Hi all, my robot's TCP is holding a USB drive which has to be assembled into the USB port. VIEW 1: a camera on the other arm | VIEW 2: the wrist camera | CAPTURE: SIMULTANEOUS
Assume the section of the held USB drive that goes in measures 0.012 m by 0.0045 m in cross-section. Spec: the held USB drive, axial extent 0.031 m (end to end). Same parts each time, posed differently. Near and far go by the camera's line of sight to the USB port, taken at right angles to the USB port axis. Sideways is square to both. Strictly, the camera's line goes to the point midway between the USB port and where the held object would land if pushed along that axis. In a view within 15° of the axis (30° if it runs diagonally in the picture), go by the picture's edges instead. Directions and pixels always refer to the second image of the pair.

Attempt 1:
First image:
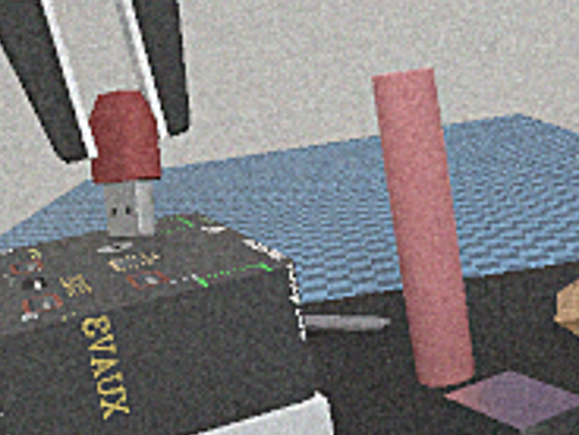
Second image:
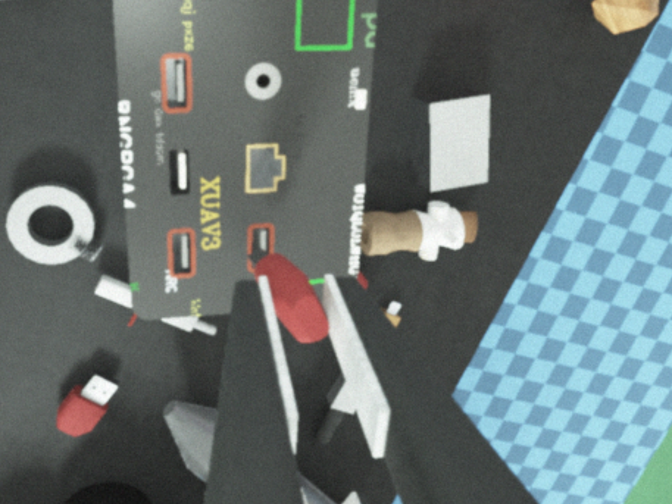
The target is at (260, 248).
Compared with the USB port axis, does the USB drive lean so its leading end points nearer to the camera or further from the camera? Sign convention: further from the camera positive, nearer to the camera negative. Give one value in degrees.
+4
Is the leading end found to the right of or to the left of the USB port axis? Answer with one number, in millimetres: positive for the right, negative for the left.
-1.7
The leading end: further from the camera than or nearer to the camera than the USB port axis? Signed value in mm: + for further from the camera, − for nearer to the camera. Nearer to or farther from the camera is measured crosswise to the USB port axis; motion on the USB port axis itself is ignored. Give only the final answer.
+0.5
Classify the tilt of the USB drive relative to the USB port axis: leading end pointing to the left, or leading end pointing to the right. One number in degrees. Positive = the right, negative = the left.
-10
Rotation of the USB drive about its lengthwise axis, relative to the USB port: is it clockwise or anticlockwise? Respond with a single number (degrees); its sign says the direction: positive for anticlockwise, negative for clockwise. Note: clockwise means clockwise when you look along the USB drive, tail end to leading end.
+26
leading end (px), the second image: (263, 269)
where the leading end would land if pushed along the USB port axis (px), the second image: (255, 252)
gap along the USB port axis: 10.3 mm

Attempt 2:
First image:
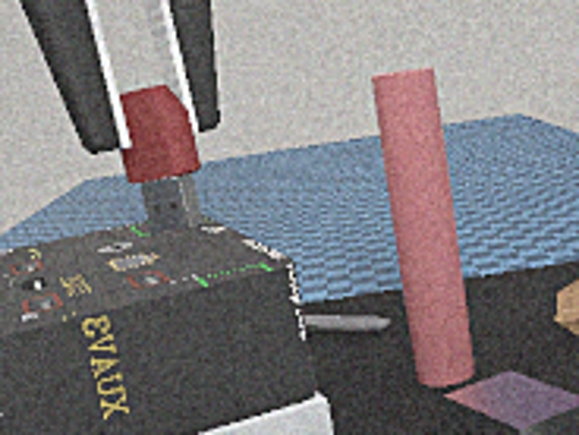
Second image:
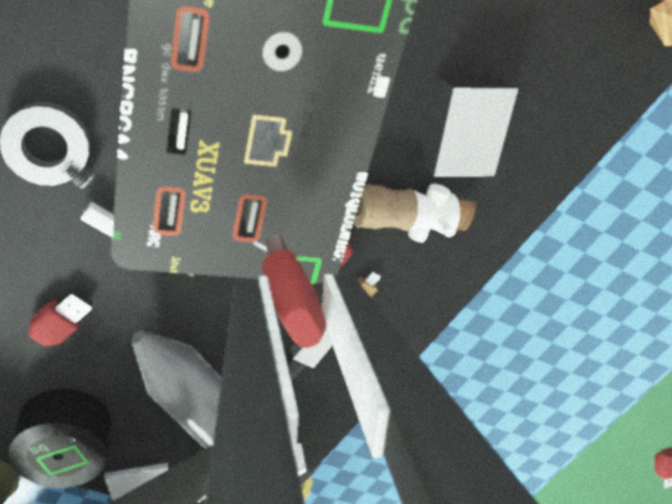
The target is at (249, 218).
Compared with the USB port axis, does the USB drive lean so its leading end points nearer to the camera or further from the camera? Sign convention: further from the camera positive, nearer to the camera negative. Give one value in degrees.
+5
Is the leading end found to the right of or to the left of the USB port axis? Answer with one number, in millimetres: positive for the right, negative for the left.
+6.1
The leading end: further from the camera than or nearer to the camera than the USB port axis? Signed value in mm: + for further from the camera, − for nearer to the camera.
+6.6
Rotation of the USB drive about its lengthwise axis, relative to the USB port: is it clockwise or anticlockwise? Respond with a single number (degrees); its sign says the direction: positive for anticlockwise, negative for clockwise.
+36
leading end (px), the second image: (281, 253)
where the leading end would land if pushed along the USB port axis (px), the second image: (275, 232)
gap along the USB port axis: 10.0 mm

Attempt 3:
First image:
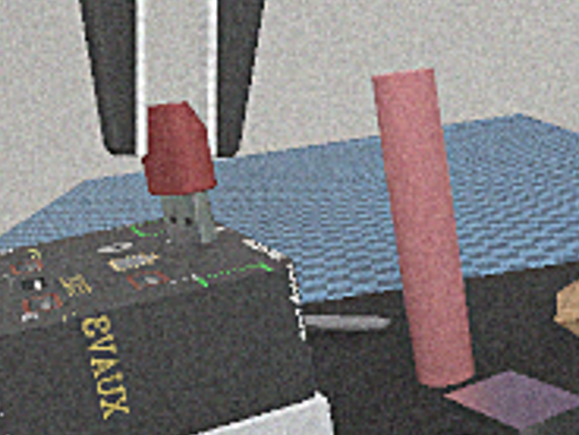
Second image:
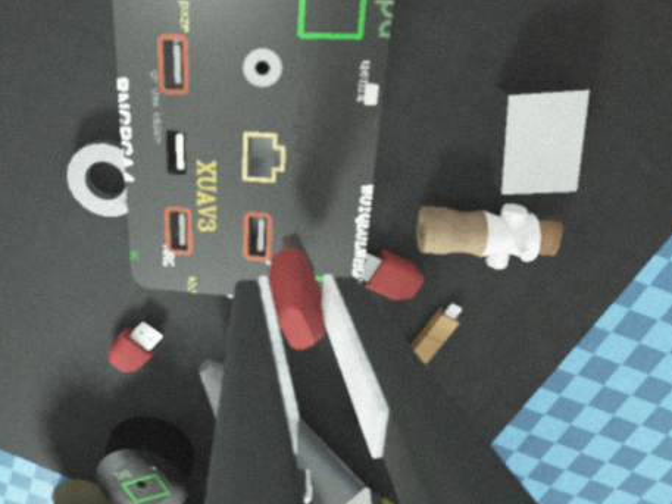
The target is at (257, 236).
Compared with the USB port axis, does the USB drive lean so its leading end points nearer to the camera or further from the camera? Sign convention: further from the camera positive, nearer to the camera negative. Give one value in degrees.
0
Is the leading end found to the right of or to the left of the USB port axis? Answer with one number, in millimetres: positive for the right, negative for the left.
+11.5
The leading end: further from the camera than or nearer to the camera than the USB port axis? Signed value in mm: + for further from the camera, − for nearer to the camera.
0.0
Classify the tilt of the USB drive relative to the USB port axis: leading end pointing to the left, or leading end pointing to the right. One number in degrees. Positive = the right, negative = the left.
0
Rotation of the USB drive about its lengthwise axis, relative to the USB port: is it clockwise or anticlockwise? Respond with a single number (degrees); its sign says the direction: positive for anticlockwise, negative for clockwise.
+26
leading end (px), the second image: (298, 253)
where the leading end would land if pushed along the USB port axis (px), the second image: (298, 241)
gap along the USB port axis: 6.0 mm

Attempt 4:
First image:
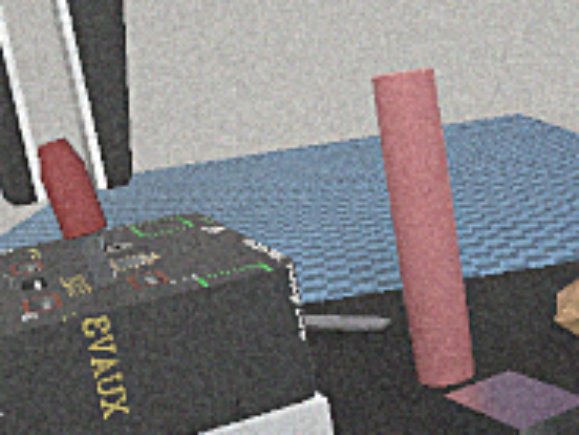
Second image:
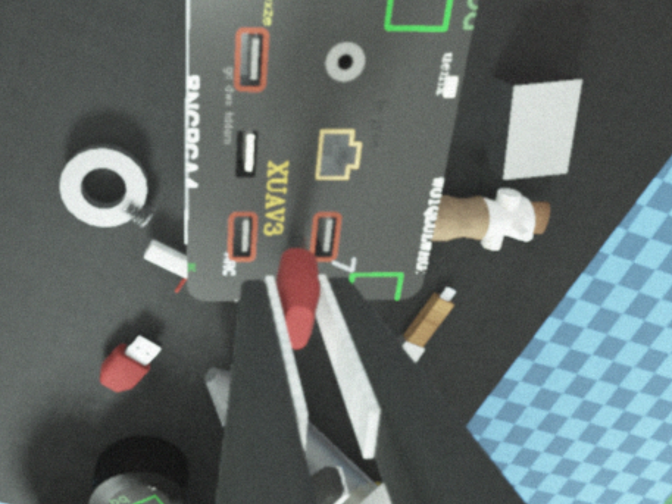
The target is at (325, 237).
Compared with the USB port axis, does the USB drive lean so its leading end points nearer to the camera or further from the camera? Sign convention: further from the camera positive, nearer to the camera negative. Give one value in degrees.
+4
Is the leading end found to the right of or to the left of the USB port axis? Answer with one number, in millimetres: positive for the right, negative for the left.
-9.7
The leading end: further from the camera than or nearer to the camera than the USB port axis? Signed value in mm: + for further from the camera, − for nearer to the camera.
+0.1
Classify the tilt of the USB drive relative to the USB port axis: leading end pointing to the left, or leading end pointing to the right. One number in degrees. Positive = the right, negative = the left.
+7
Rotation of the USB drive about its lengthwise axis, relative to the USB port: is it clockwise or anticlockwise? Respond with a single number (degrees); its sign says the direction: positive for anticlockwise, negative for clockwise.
-6
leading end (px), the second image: (293, 254)
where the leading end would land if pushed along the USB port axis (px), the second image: (291, 249)
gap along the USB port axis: 2.4 mm

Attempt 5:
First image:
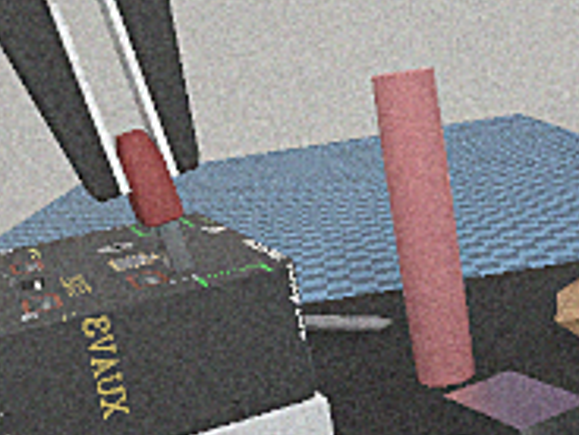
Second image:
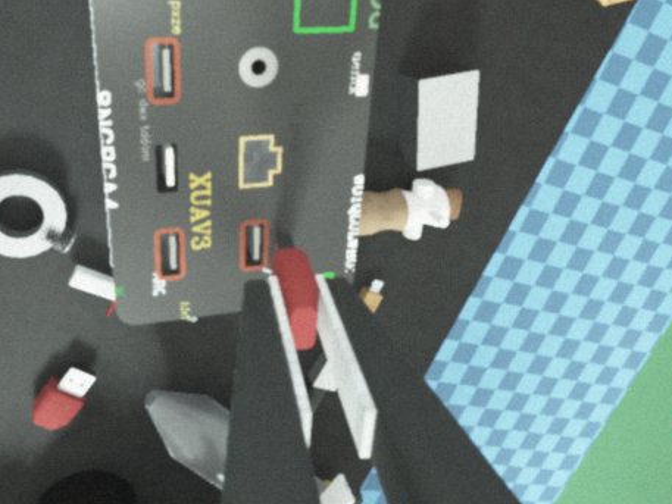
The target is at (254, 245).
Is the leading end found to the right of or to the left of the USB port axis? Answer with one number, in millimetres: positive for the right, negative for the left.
+5.2
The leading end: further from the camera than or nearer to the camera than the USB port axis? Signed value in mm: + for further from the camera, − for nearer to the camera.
+5.4
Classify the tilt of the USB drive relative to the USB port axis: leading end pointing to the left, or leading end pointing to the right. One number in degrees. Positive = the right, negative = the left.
+8
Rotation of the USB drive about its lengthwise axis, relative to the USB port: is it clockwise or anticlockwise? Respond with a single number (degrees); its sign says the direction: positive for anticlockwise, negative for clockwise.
0
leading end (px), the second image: (281, 253)
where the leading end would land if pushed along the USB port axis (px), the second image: (279, 250)
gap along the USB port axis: 1.5 mm
